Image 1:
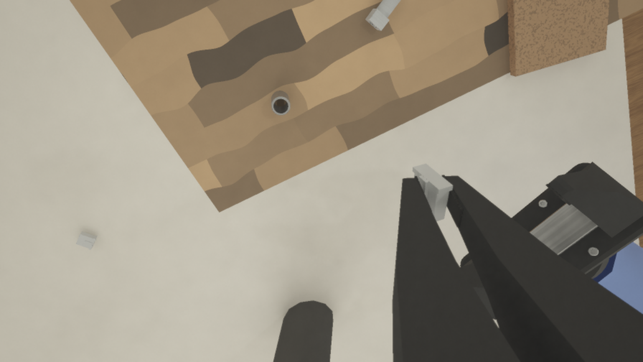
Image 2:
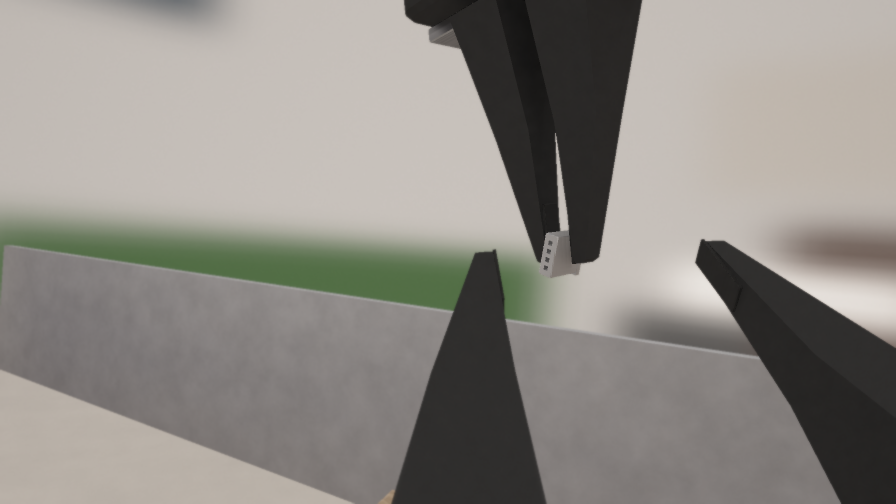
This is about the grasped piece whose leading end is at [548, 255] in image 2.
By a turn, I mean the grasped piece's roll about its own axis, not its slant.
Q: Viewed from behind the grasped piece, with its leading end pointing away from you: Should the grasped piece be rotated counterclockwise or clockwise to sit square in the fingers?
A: Clockwise
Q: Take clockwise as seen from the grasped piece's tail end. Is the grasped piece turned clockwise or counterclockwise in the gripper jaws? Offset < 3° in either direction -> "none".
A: Counterclockwise
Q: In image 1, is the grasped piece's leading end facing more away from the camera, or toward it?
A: Away
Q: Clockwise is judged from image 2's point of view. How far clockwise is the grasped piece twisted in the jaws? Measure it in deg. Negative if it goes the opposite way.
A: +20.3
